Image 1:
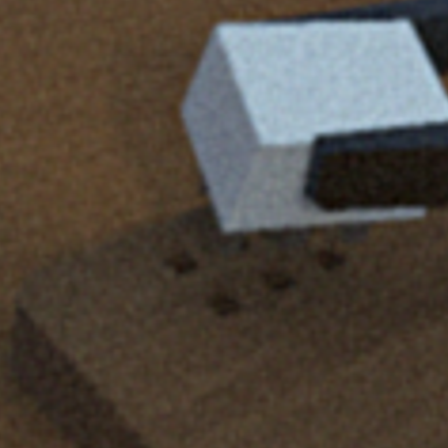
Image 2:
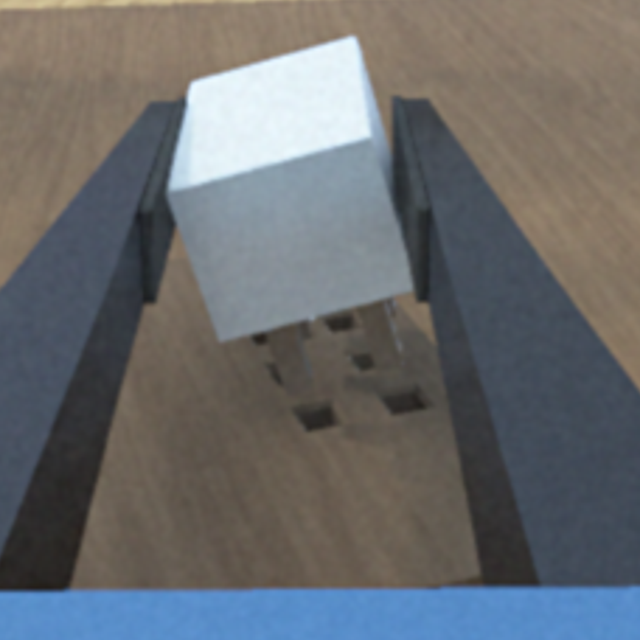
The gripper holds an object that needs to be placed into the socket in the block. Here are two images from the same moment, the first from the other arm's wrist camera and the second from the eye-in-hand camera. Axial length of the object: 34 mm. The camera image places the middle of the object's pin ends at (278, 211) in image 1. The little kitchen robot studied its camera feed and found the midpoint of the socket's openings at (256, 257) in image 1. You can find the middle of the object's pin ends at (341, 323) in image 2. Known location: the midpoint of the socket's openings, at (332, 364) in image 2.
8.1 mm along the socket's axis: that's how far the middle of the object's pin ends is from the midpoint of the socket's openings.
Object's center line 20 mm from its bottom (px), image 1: (314, 134)
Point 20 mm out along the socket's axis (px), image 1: (272, 159)
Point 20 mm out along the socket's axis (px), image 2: (331, 234)
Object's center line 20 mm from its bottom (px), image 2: (300, 197)
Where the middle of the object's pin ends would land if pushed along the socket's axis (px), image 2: (341, 376)
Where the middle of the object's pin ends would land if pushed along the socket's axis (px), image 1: (271, 250)
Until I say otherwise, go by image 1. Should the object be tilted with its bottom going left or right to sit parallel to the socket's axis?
Right
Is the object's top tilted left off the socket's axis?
No
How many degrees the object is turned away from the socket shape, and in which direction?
18° clockwise
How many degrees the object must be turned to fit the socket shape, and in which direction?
18° counterclockwise
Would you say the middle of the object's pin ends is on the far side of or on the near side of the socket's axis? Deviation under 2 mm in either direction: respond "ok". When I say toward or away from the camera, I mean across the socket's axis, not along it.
Far side
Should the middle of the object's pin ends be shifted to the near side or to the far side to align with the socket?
Near side
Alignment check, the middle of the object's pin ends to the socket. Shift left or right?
Left
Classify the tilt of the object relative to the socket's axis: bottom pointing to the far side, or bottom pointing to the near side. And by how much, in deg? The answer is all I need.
12 degrees to the far side
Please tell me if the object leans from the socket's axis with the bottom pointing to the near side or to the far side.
Far side
